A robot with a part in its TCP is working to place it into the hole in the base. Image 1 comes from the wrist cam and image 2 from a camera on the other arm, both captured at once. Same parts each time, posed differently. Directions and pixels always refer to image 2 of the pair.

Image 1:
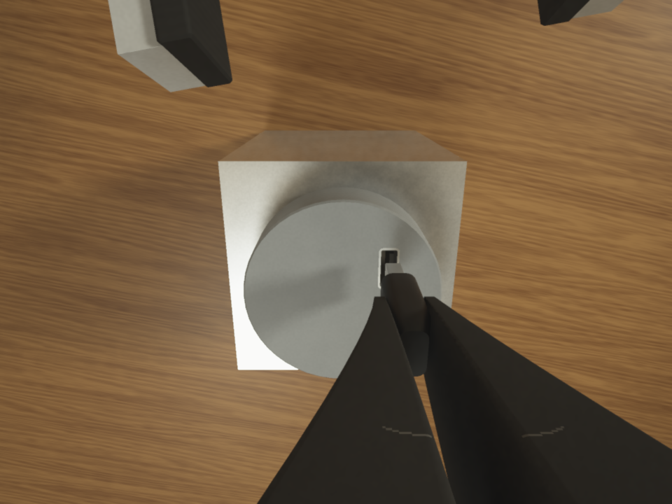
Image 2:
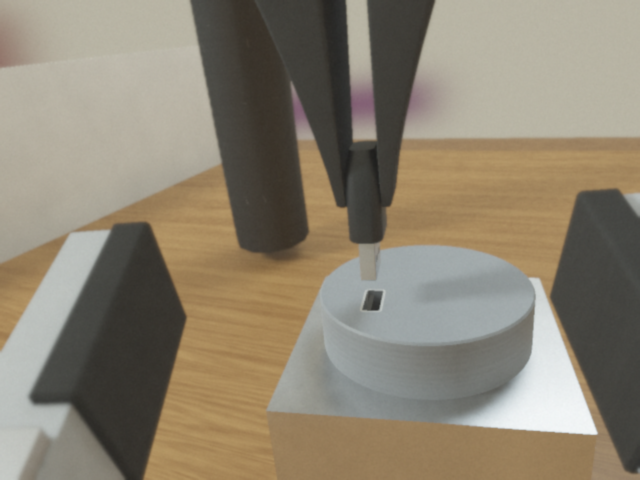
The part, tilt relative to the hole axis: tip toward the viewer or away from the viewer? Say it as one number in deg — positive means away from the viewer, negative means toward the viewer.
0.0
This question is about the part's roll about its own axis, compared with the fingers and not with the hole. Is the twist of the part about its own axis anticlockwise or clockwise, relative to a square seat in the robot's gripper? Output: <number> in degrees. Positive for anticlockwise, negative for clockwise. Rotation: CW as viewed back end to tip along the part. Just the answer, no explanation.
0.0
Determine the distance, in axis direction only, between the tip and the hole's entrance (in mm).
9.5 mm

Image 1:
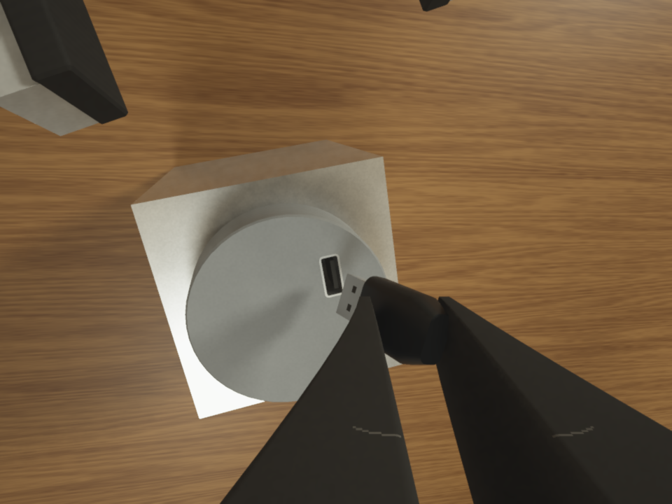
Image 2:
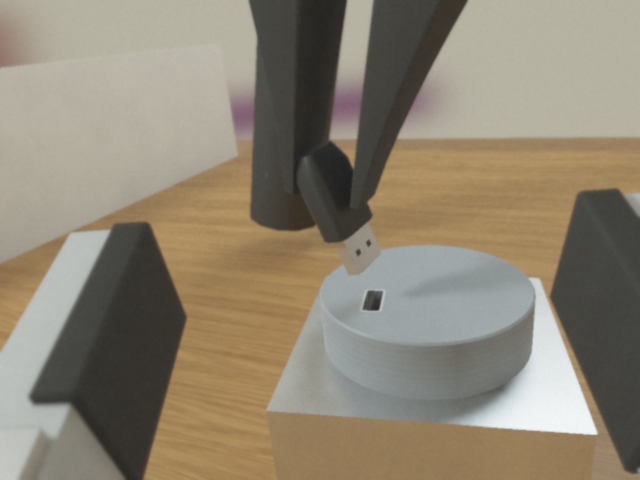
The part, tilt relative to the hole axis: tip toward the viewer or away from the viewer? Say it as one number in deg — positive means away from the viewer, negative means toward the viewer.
-1.3
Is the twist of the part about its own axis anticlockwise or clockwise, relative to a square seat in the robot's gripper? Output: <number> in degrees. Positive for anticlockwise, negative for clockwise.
-18.4
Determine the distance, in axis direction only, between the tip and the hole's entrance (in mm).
10.6 mm

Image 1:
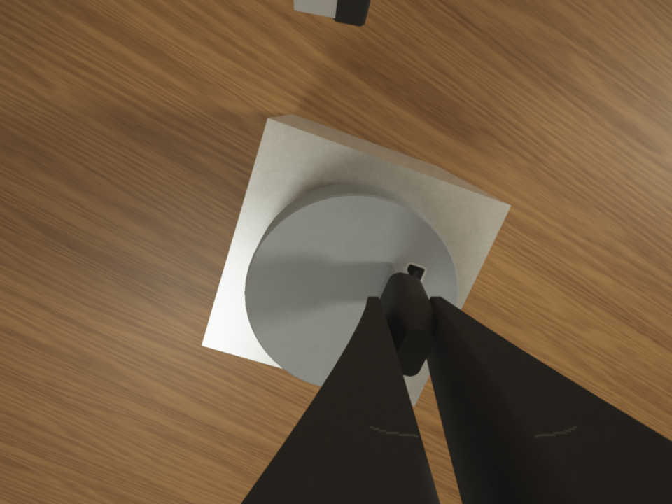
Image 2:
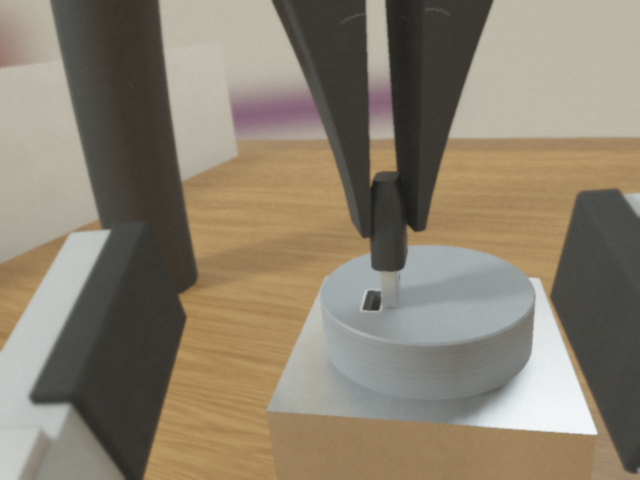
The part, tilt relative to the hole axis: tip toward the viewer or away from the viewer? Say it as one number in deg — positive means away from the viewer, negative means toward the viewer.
-2.2
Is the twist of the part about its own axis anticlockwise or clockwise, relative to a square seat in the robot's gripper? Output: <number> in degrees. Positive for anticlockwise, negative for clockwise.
-20.4
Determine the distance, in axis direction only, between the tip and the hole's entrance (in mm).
0.4 mm

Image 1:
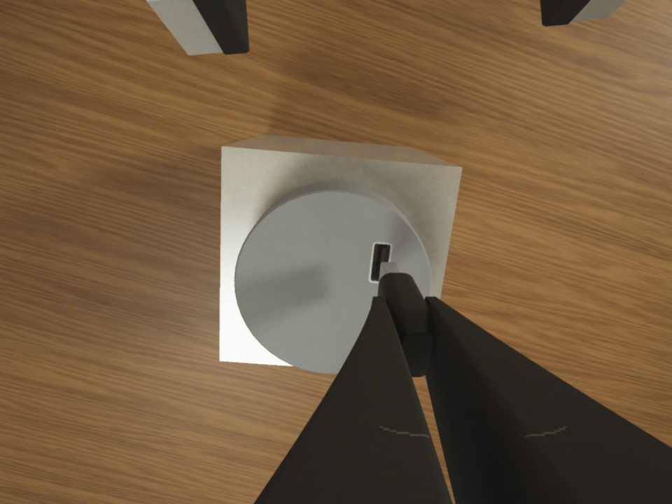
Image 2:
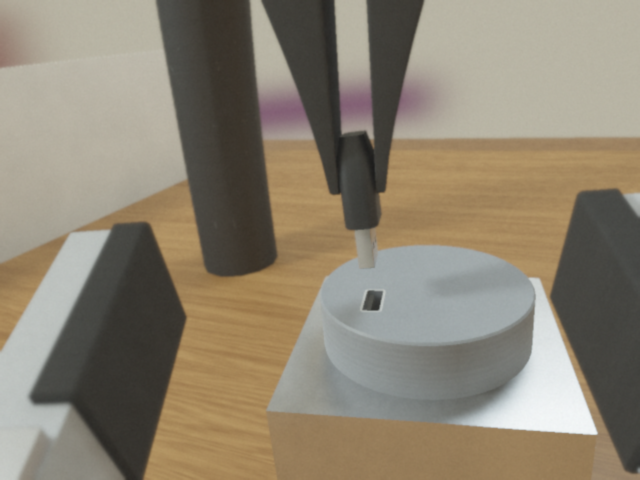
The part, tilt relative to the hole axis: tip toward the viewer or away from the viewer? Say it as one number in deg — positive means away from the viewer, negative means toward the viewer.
-5.1
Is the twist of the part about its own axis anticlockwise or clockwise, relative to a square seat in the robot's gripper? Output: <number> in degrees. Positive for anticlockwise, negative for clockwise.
-3.1
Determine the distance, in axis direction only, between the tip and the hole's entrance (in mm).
12.1 mm
